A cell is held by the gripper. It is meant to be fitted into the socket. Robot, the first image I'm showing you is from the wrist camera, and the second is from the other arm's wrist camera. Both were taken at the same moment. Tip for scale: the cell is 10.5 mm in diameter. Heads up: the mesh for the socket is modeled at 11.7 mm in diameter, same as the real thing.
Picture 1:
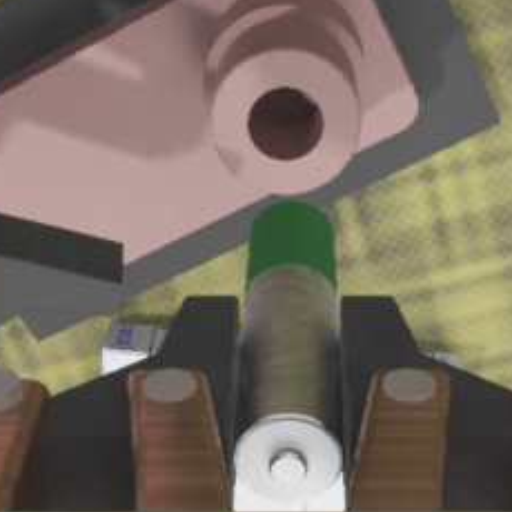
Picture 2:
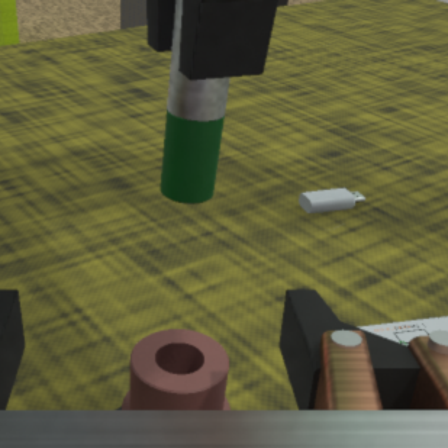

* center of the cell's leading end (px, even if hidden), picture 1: [292, 237]
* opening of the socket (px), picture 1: [285, 124]
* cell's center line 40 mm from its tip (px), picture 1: [288, 435]
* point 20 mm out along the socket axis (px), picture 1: [285, 175]
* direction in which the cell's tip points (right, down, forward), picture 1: [0.01, -0.58, 0.81]
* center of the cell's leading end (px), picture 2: [186, 193]
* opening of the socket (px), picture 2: [179, 358]
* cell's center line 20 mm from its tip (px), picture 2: [198, 87]
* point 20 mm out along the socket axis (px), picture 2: [184, 287]
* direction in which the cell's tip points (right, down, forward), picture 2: [-0.07, 0.78, 0.63]
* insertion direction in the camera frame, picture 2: [-0.03, 0.77, 0.63]
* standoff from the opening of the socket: 41.5 mm
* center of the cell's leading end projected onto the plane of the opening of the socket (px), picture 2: [175, 356]
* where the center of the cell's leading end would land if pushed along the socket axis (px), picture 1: [291, 120]
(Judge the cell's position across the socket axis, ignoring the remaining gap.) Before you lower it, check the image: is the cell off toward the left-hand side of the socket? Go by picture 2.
Yes
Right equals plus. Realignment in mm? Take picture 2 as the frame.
0.9 mm
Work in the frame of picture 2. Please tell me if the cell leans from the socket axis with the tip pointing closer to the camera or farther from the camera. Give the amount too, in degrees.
closer, 1°
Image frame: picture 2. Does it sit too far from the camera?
Yes.
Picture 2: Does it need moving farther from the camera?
No.
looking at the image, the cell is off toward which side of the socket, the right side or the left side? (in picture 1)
the right side
